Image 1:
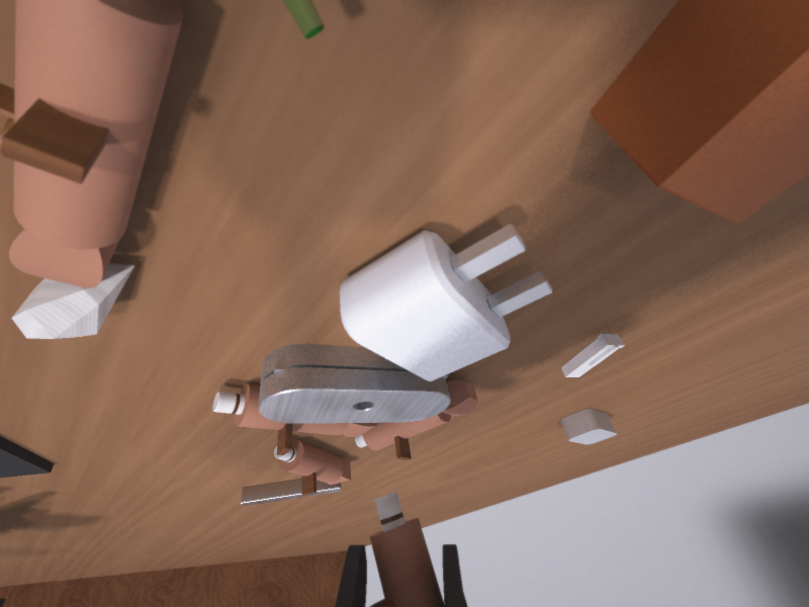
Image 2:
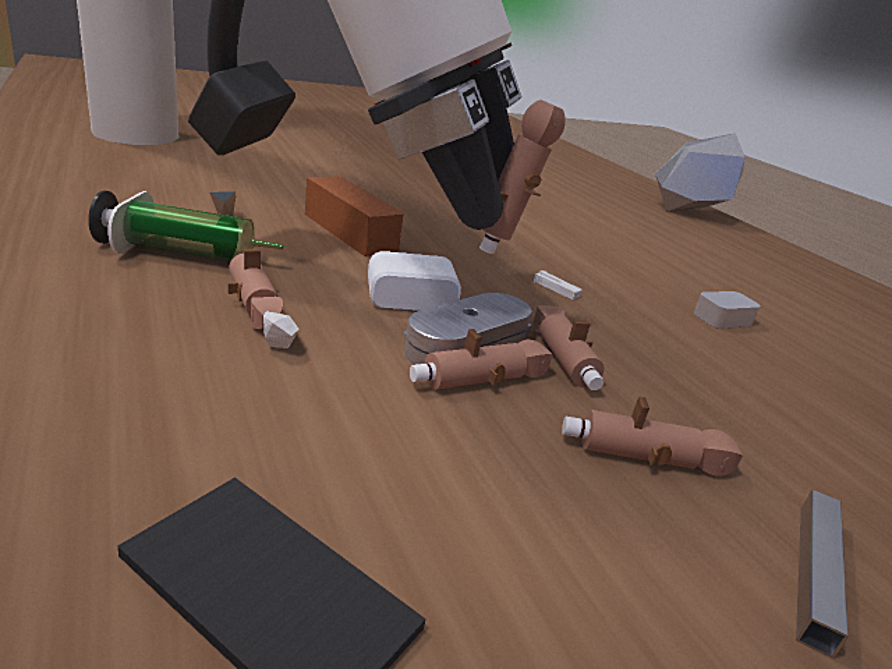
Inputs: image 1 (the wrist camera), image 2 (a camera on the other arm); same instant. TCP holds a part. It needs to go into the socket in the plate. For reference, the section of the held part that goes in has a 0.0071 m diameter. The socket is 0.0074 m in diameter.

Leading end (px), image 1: [385, 495]
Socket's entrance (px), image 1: [363, 406]
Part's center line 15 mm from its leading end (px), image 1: [400, 549]
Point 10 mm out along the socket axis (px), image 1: [366, 434]
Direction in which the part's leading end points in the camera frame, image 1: [-0.31, -0.85, 0.43]
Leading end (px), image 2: [486, 250]
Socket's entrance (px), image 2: [471, 311]
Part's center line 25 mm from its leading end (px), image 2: [509, 199]
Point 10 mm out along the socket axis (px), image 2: [474, 292]
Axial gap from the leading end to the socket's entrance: 29.8 mm
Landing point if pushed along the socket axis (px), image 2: [475, 308]
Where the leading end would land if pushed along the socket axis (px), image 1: [375, 404]

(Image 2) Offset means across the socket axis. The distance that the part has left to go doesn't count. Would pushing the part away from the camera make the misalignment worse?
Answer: Yes

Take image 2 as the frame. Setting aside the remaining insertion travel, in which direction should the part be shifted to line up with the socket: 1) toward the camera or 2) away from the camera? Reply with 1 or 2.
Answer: 1

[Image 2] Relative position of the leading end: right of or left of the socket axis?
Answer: Right

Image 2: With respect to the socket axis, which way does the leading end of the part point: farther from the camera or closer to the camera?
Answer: Closer

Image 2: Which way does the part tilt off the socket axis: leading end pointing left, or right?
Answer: Left
